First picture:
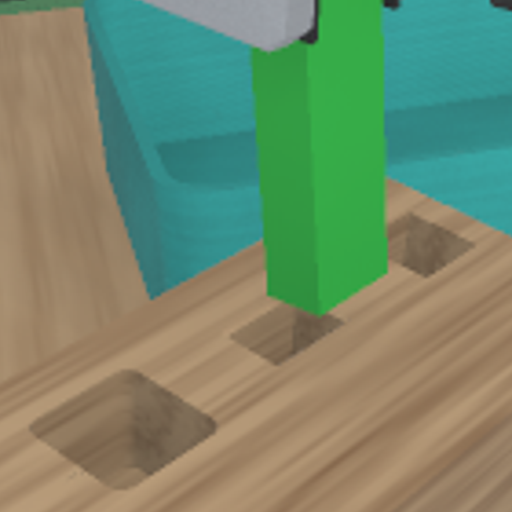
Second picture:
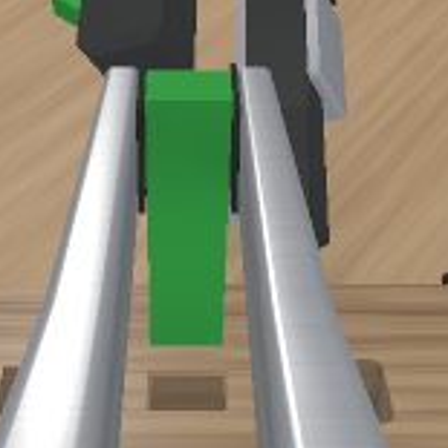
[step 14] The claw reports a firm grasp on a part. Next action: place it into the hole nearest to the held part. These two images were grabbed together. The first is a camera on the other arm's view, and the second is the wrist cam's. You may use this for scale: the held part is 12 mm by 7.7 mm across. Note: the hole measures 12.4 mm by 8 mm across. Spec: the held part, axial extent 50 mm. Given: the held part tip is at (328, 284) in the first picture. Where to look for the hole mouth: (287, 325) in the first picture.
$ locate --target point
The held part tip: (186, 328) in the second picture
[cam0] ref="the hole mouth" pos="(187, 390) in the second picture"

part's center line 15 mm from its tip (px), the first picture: (323, 163)
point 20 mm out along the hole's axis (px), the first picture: (297, 179)
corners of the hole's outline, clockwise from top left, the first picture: (226, 332), (295, 290), (346, 318), (277, 362)
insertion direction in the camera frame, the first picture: [-0.10, 0.80, 0.59]
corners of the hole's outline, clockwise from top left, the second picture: (151, 373), (223, 373), (225, 407), (149, 407)
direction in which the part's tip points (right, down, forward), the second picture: [-0.01, 0.82, 0.57]
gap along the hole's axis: 8.5 mm
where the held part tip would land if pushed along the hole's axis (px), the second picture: (186, 367)
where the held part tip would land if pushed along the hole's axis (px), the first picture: (323, 344)
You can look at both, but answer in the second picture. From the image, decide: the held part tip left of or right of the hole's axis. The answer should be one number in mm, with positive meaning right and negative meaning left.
-0.2
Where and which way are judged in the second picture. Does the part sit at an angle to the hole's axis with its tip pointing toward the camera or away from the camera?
away
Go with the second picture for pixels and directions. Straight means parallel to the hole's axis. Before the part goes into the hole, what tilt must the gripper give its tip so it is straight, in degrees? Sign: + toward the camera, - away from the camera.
+8°
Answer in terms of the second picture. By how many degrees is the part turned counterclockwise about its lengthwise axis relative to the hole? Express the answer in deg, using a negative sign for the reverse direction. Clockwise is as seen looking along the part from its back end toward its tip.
0
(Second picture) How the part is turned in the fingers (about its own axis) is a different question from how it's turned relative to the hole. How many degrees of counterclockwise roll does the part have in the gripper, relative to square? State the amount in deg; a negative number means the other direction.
0
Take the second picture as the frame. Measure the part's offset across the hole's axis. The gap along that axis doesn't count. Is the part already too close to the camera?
No
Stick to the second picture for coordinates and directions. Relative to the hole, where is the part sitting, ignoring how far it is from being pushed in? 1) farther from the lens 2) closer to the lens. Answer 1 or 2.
1
